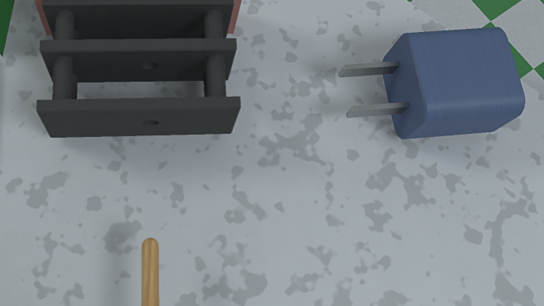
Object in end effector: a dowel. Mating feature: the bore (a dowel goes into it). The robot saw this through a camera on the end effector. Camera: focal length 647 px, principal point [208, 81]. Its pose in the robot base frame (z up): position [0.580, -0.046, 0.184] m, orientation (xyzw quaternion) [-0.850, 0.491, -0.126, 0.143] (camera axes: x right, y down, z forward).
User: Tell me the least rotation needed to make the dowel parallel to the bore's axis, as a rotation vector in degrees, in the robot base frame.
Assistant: [1, -1, 1]
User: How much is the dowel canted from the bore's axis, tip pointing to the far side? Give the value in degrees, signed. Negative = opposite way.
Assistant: 1.1
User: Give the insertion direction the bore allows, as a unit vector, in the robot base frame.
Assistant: [0.85, 0.53, 0.00]
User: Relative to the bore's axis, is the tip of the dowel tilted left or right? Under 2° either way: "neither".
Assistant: neither
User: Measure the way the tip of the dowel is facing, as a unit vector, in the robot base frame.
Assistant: [0.86, 0.52, -0.02]
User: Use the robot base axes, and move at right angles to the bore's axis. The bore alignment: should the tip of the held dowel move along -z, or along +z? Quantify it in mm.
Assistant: -z, 0.1 mm
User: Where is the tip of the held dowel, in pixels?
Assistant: [150, 237]
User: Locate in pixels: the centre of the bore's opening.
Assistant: [150, 122]
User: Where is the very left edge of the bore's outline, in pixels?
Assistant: [142, 123]
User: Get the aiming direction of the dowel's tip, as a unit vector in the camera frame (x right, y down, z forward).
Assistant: [-0.03, -0.92, 0.38]
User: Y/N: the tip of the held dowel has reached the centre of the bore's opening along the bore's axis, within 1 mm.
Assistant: No
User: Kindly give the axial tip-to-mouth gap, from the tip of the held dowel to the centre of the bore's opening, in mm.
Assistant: 30.7 mm
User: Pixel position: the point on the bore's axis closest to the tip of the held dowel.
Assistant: [152, 237]
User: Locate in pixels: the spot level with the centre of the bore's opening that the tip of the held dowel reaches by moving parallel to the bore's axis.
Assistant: [148, 122]
